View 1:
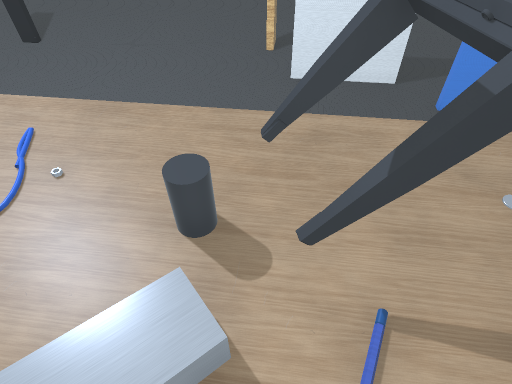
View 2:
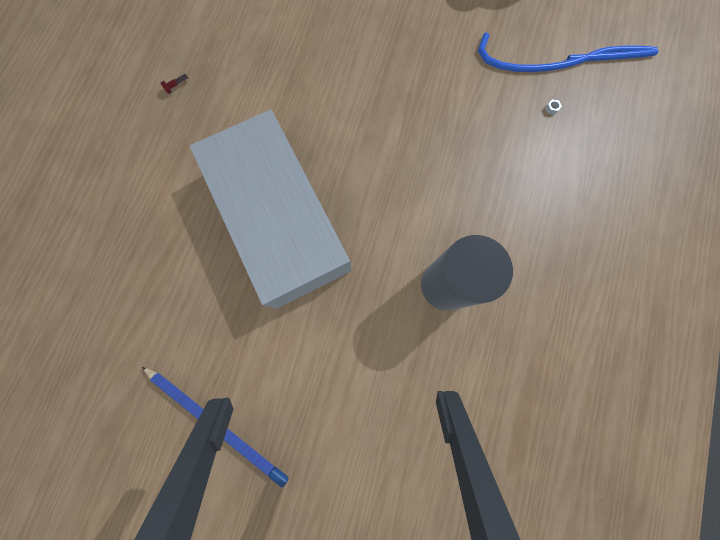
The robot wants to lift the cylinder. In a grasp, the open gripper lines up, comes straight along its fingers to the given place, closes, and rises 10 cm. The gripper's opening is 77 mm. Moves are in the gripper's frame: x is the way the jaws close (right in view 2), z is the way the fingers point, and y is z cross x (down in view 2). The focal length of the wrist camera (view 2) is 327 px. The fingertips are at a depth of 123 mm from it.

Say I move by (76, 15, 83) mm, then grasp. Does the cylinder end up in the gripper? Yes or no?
Yes
